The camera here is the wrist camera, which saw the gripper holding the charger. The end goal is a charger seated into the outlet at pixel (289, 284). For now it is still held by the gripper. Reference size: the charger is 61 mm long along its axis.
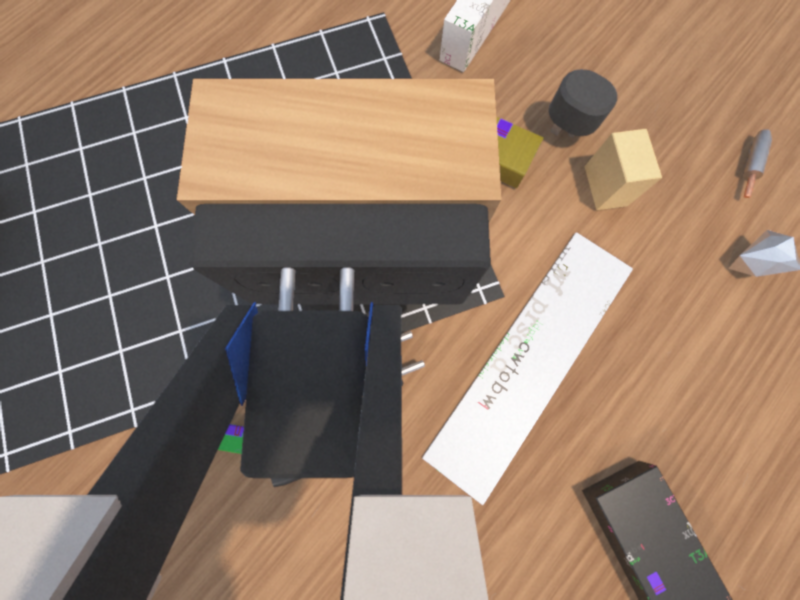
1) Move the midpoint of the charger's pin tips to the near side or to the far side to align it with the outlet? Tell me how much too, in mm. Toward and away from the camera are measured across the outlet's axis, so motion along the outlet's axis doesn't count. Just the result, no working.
far side, 22 mm

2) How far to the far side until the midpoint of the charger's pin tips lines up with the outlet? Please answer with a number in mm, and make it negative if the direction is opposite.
22

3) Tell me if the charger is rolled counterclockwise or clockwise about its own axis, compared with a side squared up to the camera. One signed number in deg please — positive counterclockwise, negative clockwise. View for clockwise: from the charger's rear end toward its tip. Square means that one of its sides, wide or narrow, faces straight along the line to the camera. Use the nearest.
12

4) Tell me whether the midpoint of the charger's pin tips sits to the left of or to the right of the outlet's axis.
right

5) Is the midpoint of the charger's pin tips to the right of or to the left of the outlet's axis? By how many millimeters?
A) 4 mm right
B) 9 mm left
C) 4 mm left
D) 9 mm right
D

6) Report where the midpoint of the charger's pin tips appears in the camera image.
[318, 268]

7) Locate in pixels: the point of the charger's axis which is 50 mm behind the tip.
[310, 431]

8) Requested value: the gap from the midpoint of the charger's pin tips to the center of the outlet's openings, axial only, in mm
0 mm

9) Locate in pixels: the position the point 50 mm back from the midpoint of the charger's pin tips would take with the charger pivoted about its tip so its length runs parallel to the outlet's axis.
[310, 431]

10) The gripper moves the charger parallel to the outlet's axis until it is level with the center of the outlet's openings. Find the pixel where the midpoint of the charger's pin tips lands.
[318, 268]
